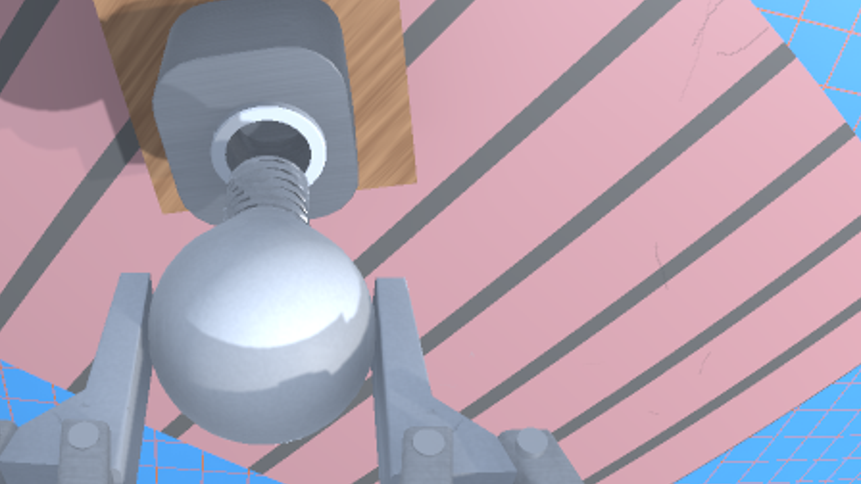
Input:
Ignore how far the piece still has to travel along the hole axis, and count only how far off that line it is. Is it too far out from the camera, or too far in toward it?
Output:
Too far out from the camera, 2.7 mm.
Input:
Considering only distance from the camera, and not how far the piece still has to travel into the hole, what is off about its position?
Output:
It is too far from the camera
